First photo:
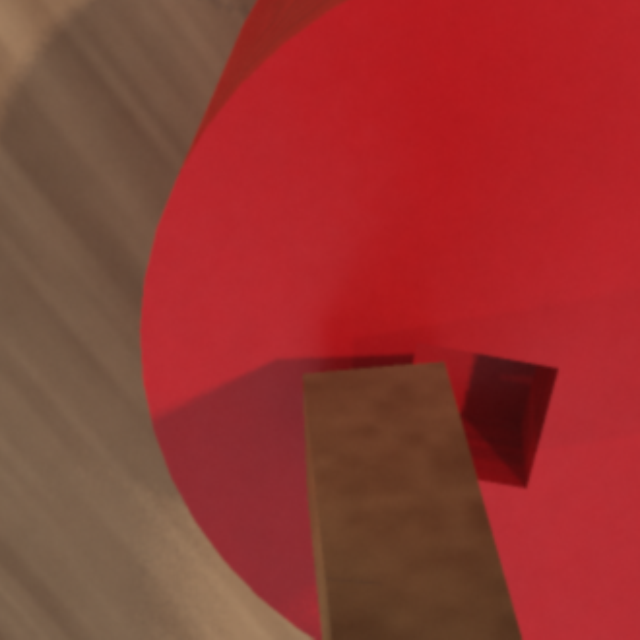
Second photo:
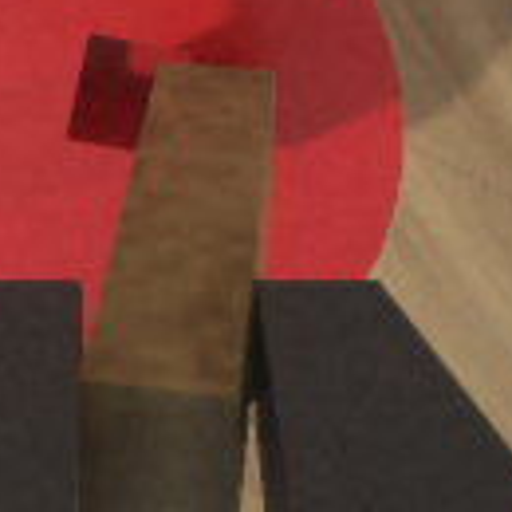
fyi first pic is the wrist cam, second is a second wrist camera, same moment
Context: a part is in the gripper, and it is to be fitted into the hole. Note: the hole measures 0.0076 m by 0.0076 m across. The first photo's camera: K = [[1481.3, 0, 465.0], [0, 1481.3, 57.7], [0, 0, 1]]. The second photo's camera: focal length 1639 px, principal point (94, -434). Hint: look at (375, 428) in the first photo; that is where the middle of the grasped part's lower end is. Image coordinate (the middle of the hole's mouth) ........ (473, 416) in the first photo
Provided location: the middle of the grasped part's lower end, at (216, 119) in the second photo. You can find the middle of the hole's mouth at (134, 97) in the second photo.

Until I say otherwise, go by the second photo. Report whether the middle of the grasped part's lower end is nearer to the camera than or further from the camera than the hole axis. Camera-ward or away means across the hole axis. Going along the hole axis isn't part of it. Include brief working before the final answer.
The second photo: tip at (216, 119), hole at (134, 97)
The first photo: tip at (375, 428), hole at (473, 416)
Let g be the gap along the axis, d the offset away from the second photo's camera, and s the offset to the right in the second photo
s ≈ 5.1 mm
In the second photo it looks 1.5 mm out along the axis: 0.49 g + 0.87 d - 0.04 s = 1.5
In the first photo it looks 0.4 mm out along the axis: 0.54 g - 0.84 d + 0.03 s = 0.4
Solving: g = 1.9 mm, d = 0.9 mm
Final answer: further

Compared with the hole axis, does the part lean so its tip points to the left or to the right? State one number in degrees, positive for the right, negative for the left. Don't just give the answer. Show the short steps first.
Tip at (216, 119)
30 mm back along its center line: (159, 448)
If it were straight, that would be at (258, 468)
The difference has a component of 96.9 px to the left
At about 21.89 px/mm, that's 96.9 / 21.89 = 4.4 mm
Its back end leans asin(4.4 / 30) = 8° that way, so its tip points to the right
Final answer: 8

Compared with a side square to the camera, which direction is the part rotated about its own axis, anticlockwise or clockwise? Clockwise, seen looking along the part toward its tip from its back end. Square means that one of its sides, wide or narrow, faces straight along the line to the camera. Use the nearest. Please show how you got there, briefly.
Across its tip, its midline runs from (159, 115) to (274, 124)
Square to the camera, that would run from (159, 107) to (273, 132)
So it's rolled about 8° anticlockwise
Final answer: anticlockwise

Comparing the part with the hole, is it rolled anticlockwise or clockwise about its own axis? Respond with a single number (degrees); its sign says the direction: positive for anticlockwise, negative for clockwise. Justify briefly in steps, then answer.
Across its tip, its midline runs from (159, 115) to (274, 124)
Matched to the hole, that would run from (160, 104) to (272, 135)
So it's rolled about 12° anticlockwise
Final answer: 12

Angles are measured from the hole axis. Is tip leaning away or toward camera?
away

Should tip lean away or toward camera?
toward

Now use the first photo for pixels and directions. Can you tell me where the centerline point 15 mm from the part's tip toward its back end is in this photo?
(412, 628)

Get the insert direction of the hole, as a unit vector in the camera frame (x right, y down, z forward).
[-0.01, -0.32, 0.95]

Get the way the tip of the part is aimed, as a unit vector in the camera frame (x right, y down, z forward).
[-0.16, -0.34, 0.93]

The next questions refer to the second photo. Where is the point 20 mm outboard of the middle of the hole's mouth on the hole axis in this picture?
(140, 293)

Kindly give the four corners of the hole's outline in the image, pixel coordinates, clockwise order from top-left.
(89, 32), (205, 55), (180, 161), (65, 138)

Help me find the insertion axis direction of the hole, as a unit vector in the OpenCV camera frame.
[0.01, -0.20, 0.98]

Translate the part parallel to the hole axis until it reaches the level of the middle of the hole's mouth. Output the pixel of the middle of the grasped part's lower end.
(214, 104)

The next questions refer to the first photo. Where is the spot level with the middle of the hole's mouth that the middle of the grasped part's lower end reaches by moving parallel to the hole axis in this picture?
(376, 409)

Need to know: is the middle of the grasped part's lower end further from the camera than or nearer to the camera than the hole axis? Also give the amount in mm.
nearer, 0.4 mm

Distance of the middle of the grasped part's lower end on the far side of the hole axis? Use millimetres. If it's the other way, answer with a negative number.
-0.4
